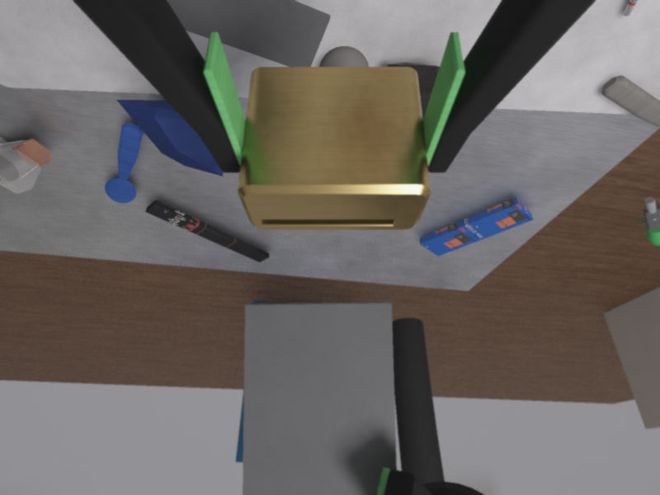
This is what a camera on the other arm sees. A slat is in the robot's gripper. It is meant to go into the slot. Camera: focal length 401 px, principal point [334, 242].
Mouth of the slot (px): [327, 222]
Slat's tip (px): [318, 303]
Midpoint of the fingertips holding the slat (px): [327, 480]
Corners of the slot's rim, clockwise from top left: [260, 219], [394, 219], [392, 225], [262, 225]
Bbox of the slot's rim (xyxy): [260, 219, 394, 225]
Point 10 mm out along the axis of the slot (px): [327, 252]
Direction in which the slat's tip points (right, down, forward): [-0.01, -0.99, 0.12]
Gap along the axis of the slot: 26.3 mm
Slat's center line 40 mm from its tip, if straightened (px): [315, 461]
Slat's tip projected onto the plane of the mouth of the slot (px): [319, 221]
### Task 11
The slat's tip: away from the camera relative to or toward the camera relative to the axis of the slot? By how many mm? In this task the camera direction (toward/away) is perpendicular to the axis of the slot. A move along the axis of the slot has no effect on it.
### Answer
Toward, 0.8 mm
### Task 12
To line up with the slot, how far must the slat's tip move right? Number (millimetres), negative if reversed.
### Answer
2.4
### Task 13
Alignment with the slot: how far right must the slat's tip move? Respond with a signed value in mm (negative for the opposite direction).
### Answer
2.4
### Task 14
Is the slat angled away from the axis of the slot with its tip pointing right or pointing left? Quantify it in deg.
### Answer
Left, 1.3 degrees
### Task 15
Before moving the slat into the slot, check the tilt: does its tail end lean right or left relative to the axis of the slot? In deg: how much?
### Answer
Right, 1.3 degrees
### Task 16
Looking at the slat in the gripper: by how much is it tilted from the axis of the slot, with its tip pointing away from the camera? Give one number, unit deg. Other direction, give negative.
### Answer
-17.0
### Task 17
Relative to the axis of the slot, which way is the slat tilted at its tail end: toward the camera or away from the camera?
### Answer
Away
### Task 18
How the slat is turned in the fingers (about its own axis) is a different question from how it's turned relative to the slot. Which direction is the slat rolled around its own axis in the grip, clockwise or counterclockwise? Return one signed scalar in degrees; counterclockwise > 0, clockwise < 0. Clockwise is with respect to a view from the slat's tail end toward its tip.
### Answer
-30.0
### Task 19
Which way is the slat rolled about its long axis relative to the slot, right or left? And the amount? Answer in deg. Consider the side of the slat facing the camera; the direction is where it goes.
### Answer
Left, 1.5 degrees
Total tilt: 17.0 degrees
